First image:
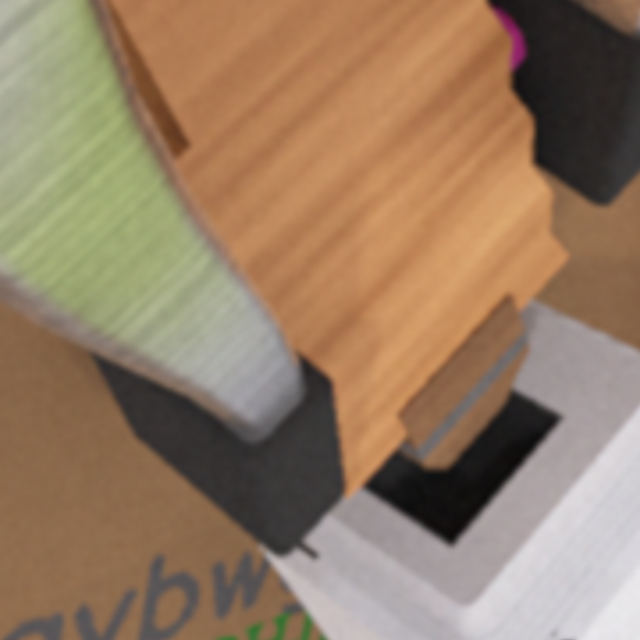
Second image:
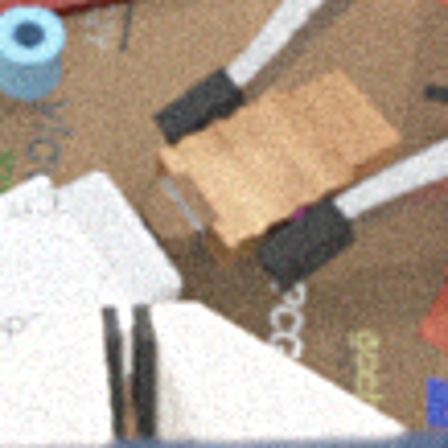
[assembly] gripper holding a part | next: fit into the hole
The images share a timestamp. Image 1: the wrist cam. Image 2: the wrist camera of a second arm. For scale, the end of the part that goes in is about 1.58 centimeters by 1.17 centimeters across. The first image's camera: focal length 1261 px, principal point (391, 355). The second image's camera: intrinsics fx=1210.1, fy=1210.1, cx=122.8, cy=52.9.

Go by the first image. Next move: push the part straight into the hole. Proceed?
No. Move the part 1 mm to the left. Then push it straight in.
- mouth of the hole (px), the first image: (457, 449)
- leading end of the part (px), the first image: (451, 421)
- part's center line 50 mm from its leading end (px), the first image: (280, 29)
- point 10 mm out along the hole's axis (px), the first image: (433, 394)
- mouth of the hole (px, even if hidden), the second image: (131, 242)
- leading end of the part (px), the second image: (149, 232)
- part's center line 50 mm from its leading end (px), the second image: (309, 144)
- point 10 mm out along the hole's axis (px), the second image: (165, 223)
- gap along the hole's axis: 5 mm
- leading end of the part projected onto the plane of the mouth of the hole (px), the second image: (132, 242)
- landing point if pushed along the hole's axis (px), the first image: (463, 449)
